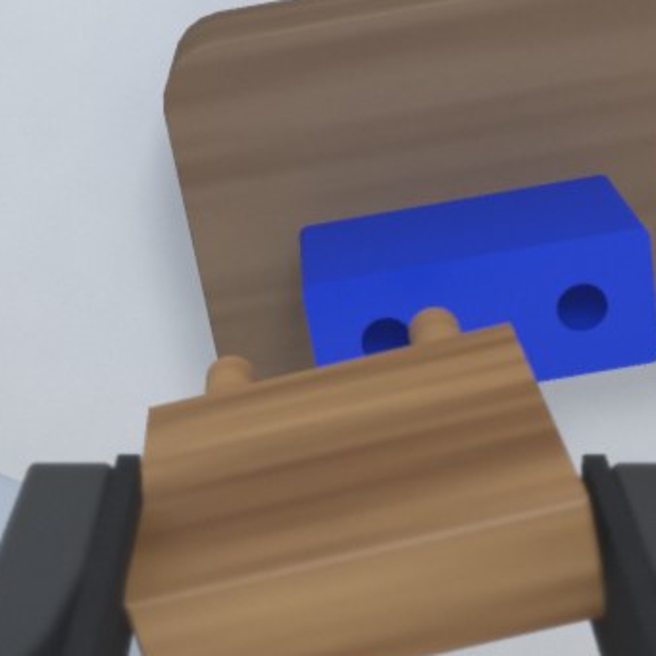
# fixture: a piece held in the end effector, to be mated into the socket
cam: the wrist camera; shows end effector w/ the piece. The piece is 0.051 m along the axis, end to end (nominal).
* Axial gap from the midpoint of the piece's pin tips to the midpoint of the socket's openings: 7.9 mm
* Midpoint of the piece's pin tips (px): (331, 352)
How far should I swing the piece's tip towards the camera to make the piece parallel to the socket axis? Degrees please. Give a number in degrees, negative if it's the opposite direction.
-1
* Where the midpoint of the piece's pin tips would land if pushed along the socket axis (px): (329, 325)
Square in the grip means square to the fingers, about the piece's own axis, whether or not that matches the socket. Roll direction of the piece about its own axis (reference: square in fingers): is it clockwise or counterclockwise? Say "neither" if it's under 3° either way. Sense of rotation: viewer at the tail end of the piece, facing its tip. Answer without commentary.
Counterclockwise
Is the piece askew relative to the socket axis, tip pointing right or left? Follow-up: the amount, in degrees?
Left, 1°
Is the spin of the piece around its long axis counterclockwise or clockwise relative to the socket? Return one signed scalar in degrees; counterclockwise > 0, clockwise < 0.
+3
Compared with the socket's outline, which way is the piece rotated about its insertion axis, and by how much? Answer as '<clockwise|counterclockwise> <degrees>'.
counterclockwise 3
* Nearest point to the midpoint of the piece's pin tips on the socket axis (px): (494, 351)
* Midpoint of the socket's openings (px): (484, 324)
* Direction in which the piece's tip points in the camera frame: [-0.06, -0.35, 0.93]
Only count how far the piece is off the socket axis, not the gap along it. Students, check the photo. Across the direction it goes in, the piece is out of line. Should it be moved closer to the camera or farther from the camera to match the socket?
Farther
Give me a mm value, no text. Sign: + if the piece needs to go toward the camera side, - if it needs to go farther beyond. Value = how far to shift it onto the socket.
-4.5
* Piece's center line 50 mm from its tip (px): (370, 608)
